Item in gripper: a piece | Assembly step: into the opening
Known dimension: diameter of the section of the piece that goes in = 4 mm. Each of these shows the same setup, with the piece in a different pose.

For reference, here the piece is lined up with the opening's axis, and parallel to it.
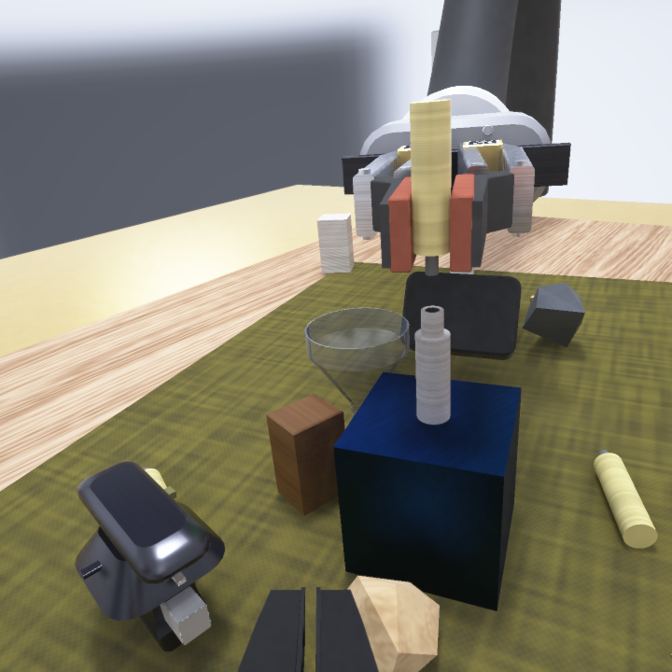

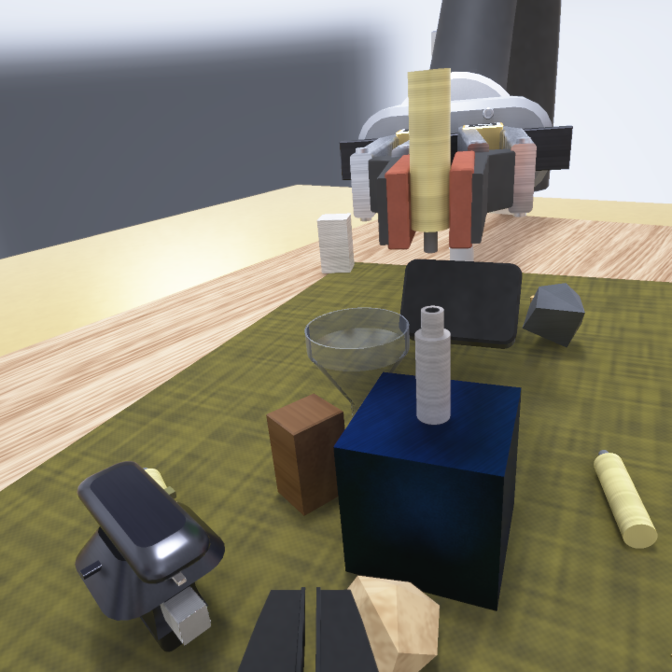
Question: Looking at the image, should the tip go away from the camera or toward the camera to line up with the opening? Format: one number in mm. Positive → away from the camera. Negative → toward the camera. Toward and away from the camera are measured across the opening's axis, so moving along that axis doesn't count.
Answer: 1.9
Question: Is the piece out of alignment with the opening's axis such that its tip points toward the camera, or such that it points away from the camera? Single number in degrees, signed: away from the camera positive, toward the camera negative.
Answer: 0
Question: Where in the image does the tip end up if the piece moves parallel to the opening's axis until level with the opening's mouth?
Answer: (431, 312)

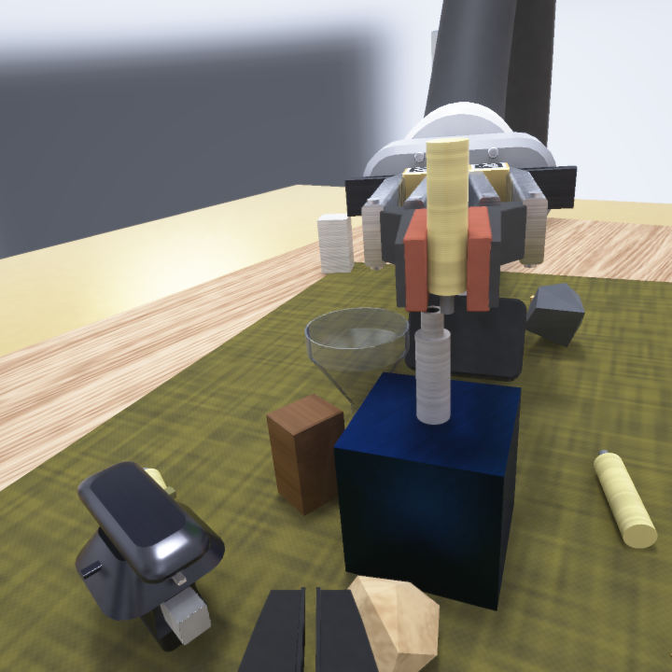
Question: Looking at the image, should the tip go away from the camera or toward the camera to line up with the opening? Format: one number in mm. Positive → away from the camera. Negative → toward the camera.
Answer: 7.4
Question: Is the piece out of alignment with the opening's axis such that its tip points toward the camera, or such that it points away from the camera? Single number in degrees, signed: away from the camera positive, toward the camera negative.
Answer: 0
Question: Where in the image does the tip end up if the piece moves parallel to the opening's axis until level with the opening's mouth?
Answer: (447, 318)

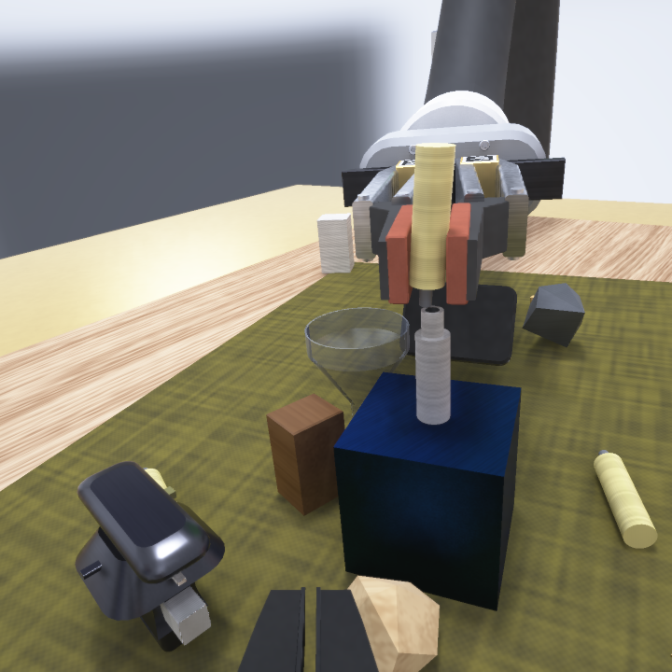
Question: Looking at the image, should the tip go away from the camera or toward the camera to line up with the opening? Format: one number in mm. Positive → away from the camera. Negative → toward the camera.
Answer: -3.6
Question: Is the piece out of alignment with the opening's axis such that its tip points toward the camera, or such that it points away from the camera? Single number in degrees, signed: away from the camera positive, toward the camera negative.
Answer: 0
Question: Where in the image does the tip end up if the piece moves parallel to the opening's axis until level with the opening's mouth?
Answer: (425, 305)

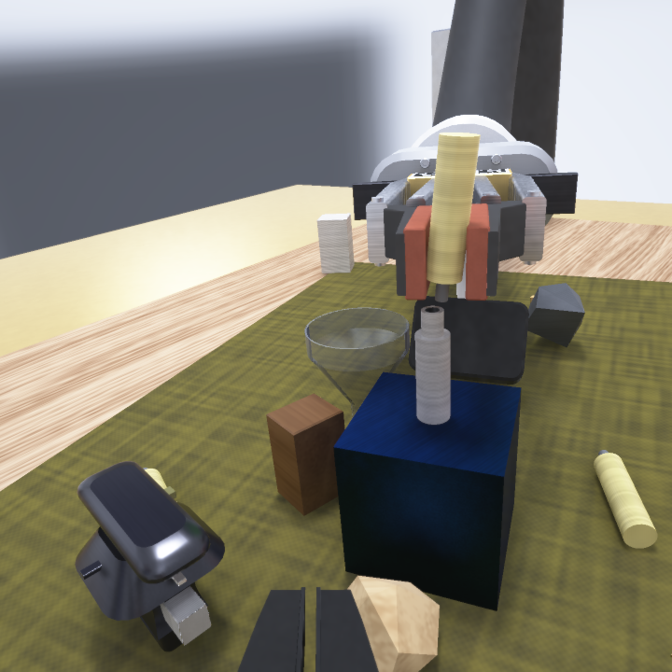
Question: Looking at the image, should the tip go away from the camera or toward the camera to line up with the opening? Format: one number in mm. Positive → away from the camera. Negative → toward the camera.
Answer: -0.6
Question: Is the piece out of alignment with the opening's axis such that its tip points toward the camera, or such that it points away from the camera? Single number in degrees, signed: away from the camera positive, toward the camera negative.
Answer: 1
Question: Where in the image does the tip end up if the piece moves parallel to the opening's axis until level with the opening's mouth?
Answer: (441, 309)

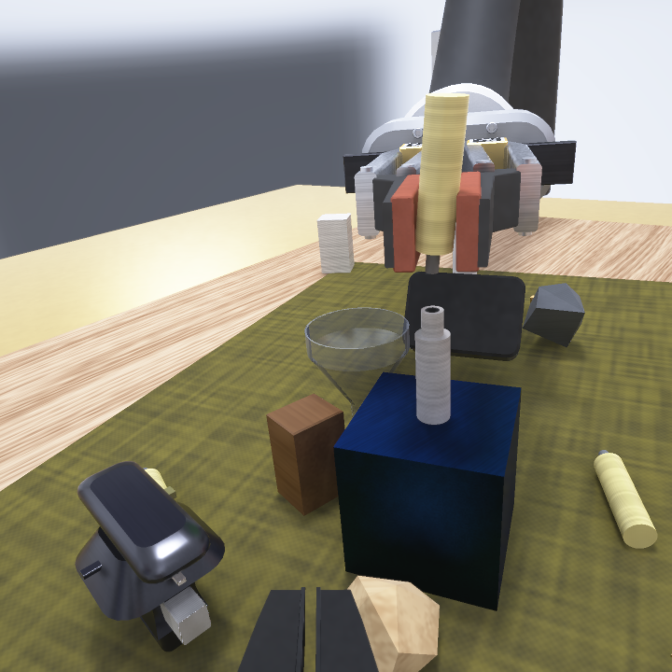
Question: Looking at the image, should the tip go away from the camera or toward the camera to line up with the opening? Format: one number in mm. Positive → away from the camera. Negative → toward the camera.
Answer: 2.9
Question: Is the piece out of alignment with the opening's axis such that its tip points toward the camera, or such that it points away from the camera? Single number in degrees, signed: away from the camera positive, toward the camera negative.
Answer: 4
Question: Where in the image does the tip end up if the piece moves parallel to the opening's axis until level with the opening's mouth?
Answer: (432, 313)

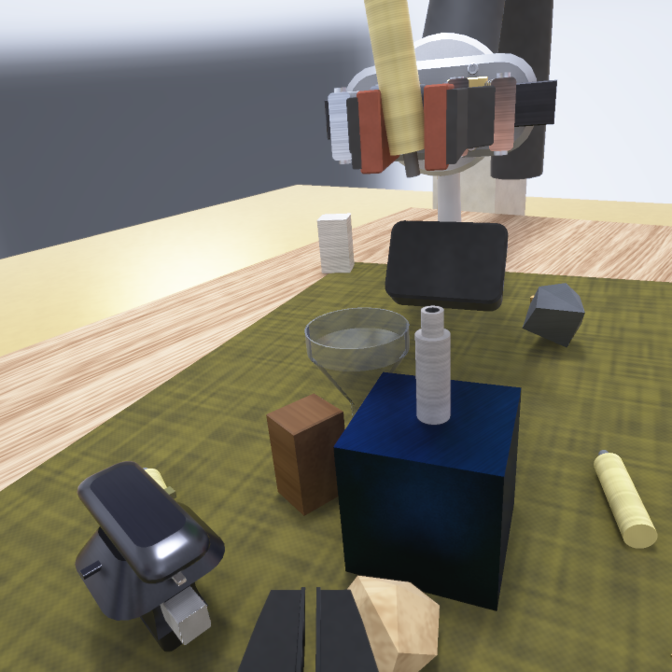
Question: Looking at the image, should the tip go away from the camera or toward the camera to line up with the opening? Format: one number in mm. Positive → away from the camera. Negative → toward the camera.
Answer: -4.2
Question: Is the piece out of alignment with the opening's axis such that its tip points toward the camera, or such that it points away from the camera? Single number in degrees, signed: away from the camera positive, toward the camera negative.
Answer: -1
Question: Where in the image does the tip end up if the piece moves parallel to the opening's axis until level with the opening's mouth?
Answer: (416, 305)

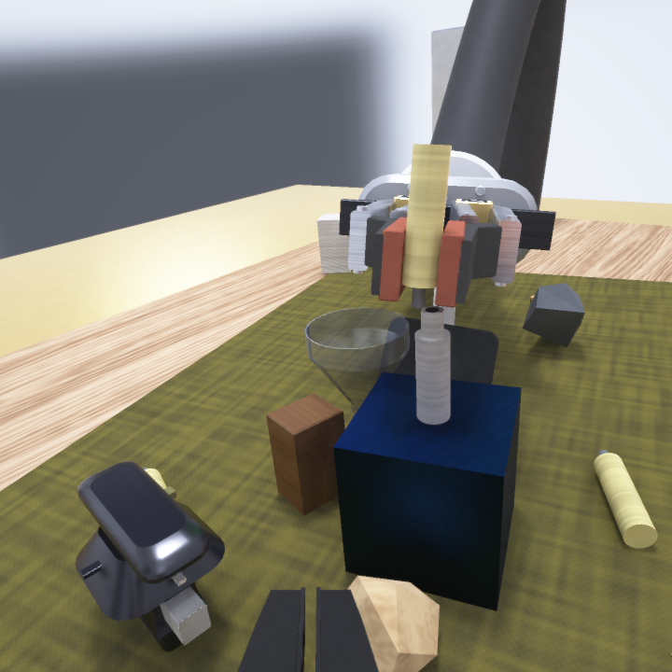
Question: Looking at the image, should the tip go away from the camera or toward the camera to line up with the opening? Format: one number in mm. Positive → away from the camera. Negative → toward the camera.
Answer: -2.1
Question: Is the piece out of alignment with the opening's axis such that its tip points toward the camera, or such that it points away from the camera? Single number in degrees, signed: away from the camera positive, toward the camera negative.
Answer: -7
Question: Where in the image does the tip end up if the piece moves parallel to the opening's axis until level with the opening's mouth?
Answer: (417, 307)
